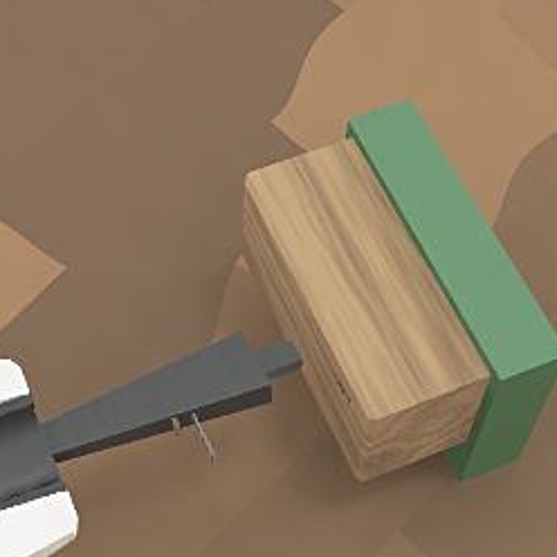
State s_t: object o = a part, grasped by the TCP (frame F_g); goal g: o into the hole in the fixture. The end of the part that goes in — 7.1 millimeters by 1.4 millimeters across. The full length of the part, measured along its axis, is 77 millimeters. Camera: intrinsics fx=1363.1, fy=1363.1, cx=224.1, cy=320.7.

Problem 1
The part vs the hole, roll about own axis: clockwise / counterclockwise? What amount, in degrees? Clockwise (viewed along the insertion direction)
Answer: Hard to tell from this view: somewhere between 13° clockwise and 16° counterclockwise. I'd look again from closer, or from another side.
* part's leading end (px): [296, 351]
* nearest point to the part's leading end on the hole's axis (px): [315, 400]
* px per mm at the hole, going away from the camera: 1.4
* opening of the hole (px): [343, 389]
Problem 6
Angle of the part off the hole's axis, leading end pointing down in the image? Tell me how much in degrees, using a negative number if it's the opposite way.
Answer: 0
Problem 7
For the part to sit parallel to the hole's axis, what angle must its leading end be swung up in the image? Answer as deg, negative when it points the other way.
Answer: 0
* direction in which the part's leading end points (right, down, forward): [0.92, -0.34, 0.20]
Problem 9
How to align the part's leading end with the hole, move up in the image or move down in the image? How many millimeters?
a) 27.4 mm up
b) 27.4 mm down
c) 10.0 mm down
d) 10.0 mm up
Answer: c
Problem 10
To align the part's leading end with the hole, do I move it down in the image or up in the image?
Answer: down
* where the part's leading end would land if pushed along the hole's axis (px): [324, 340]
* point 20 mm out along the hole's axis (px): [247, 425]
